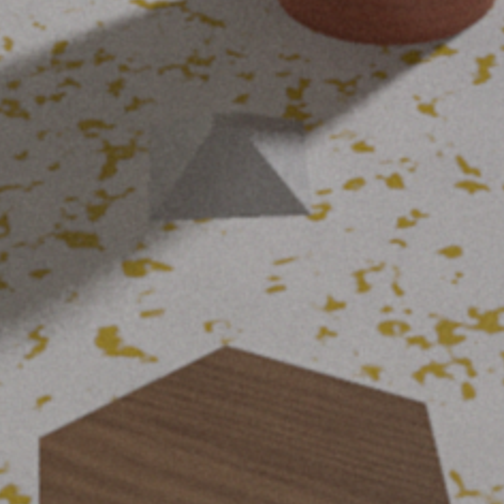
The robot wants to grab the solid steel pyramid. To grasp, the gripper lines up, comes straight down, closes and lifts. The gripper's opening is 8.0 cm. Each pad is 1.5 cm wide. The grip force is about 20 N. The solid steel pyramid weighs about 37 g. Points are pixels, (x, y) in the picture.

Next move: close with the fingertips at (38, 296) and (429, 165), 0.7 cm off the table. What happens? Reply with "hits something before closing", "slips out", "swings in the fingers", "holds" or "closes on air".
closes on air
